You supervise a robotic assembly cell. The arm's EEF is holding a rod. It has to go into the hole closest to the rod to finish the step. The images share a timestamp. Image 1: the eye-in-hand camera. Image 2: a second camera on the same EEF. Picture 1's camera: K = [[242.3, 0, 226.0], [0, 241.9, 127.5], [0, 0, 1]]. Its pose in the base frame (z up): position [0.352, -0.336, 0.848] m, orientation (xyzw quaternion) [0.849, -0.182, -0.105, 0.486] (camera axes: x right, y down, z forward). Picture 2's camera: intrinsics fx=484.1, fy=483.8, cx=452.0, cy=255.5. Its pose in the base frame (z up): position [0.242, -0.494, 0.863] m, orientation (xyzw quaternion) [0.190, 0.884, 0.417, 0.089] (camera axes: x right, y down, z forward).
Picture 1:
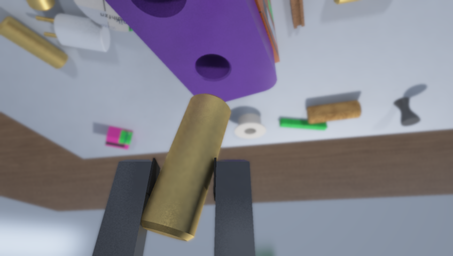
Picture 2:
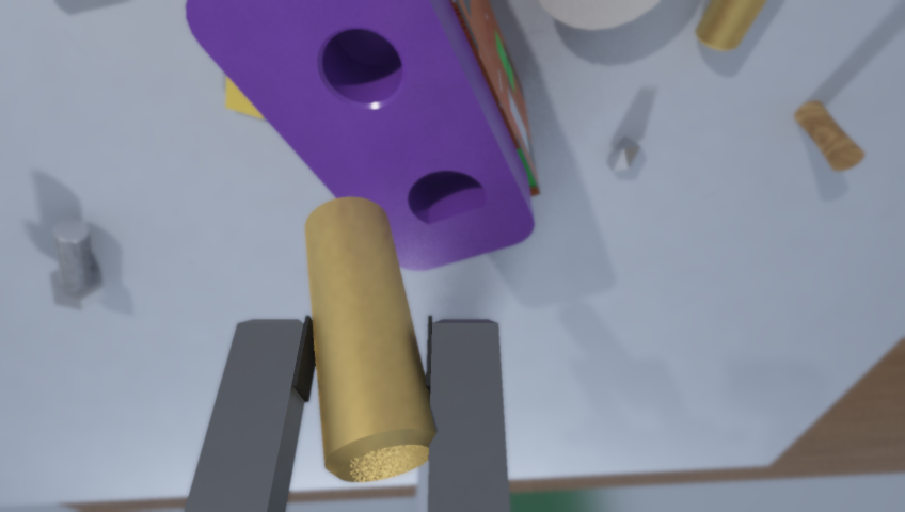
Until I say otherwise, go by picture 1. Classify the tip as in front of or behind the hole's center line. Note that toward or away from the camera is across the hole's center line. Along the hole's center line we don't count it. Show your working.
Picture 1: tip at (211, 104), hole at (212, 68)
Picture 2: tip at (346, 222), hole at (362, 70)
Let g be the gap along the axis, d the offset away from picture 1's camera, and s the offset to the right in picture 1
s ≈ 0.2 mm
In picture 1 it looks 17.6 mm out along the axis: 0.72 g + 0.7 d = 17.6
In picture 2 it looks 36.8 mm out along the axis: 0.51 g - 0.83 d + 0.22 s = 36.8
Solving: g = 42.3 mm, d = -18.3 mm
So: In front
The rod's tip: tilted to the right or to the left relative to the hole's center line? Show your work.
Tip at (211, 104)
50 mm back along its center line: (176, 203)
If it were straight, that would be at (207, 207)
The difference has a component of 31.2 px to the left
At about 2.55 px/mm, that's 31.2 / 2.55 = 12.2 mm
Its tail end leans asin(12.2 / 50) = 14° that way, so its tip points to the right
So: Right
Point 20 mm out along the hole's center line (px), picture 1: (211, 92)
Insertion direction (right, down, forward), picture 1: [0.00, -0.86, 0.51]
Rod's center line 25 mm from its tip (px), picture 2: (359, 300)
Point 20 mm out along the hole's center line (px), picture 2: (353, 111)
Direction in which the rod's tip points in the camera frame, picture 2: [-0.25, -0.75, 0.61]
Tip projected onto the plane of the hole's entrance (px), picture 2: (365, 124)
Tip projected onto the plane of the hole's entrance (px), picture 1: (213, 46)
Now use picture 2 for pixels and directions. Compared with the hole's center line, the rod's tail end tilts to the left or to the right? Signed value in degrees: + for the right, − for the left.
14
